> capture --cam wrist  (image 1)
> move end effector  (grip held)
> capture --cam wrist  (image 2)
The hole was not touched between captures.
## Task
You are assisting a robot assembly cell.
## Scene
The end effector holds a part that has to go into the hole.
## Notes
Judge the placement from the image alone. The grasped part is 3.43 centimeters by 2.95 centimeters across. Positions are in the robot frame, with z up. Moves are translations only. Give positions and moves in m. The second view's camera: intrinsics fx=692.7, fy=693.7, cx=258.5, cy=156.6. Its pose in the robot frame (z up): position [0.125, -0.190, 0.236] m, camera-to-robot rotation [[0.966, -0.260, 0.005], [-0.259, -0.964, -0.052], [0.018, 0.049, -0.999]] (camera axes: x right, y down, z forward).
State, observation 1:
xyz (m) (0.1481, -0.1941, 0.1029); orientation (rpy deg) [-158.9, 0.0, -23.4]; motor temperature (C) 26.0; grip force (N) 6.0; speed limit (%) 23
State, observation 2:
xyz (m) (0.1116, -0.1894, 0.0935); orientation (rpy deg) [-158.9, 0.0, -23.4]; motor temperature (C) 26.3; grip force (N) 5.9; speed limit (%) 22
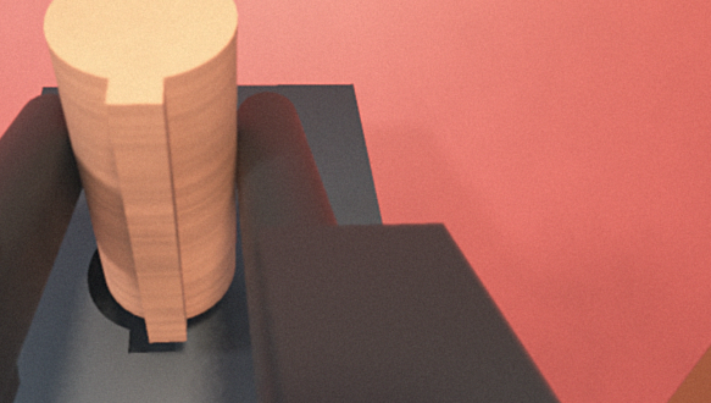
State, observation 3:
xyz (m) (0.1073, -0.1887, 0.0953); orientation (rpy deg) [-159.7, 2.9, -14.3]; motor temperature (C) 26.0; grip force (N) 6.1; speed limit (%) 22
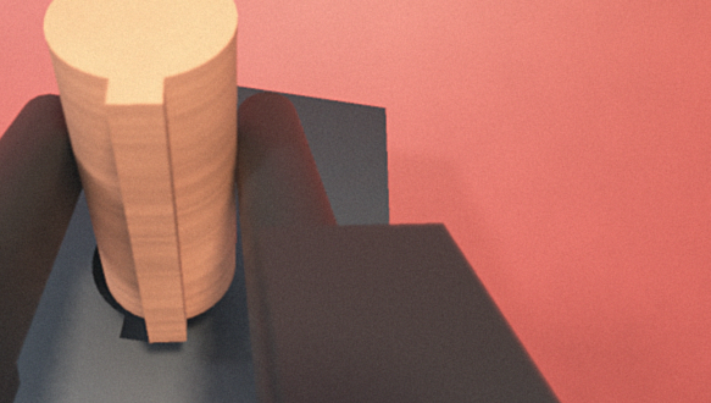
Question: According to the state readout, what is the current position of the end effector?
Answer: (0.1073, -0.1887, 0.0953)
